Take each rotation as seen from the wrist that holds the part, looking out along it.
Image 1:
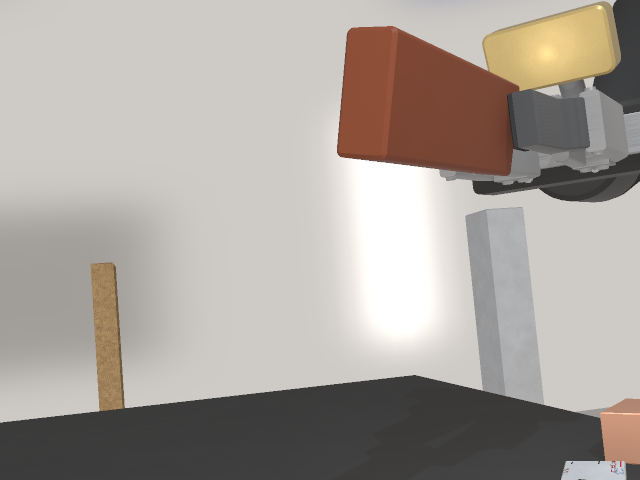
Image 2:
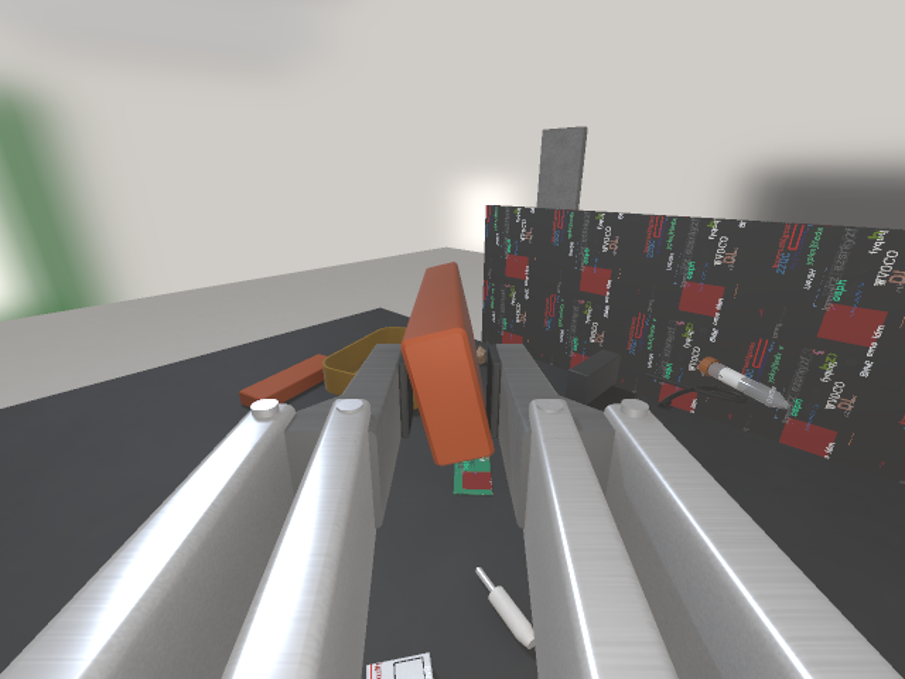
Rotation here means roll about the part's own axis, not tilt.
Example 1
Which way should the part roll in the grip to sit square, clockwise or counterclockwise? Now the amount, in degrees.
Clockwise, 14°
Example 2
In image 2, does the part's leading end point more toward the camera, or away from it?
Away
